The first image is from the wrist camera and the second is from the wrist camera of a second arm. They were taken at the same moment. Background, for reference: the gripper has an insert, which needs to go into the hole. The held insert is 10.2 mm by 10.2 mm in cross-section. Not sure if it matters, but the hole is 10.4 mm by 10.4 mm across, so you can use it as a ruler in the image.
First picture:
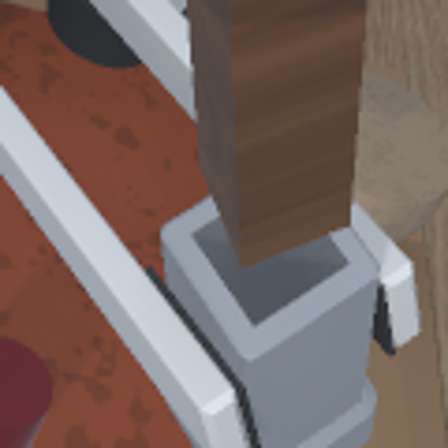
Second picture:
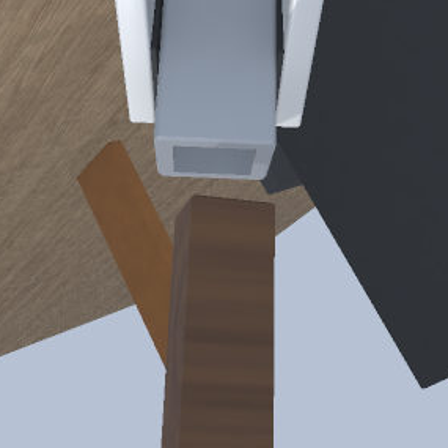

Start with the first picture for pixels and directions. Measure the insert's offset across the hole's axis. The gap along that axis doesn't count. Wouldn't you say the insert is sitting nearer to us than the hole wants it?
No

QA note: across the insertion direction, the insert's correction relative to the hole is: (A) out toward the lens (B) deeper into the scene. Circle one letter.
A

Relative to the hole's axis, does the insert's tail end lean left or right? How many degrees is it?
0 degrees

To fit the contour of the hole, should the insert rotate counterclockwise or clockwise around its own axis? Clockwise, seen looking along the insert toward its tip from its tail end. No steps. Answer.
counterclockwise

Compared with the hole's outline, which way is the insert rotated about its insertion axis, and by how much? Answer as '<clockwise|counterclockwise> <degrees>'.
clockwise 12
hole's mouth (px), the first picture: (269, 248)
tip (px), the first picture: (274, 197)
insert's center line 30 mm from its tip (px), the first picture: (273, 30)
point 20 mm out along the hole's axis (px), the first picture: (270, 152)
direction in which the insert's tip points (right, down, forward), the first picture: [0.00, 0.61, 0.79]
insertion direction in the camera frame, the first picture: [-0.01, 0.61, 0.79]
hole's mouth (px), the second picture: (213, 161)
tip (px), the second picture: (223, 208)
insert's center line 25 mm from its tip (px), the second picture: (215, 428)
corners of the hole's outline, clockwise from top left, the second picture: (172, 145), (256, 149), (250, 175), (174, 172)
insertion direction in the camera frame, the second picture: [0.03, -0.91, 0.40]
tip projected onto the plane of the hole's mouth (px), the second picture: (224, 158)
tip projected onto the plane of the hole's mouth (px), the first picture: (273, 227)
